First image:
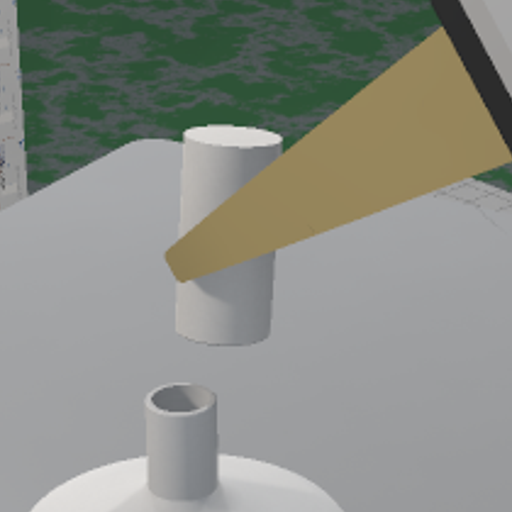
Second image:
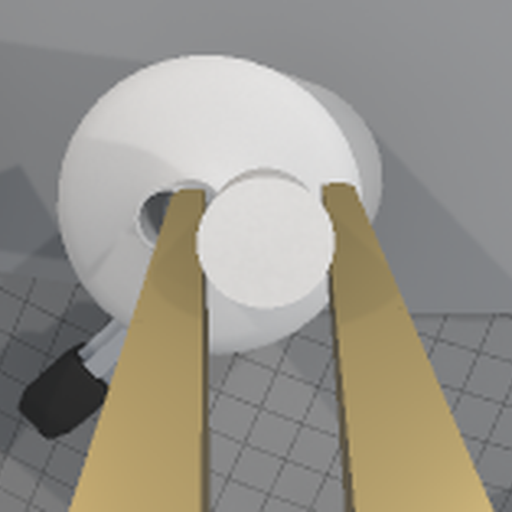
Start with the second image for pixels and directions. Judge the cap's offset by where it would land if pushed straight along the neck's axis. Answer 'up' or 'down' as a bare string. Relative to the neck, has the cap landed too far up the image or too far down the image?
up
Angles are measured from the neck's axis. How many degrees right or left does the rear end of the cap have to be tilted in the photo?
9.1° left.
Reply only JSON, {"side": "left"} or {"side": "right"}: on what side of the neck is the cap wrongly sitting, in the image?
{"side": "right"}
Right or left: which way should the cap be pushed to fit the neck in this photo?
It should be pushed to the left.
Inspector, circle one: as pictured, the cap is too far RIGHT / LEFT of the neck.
Right
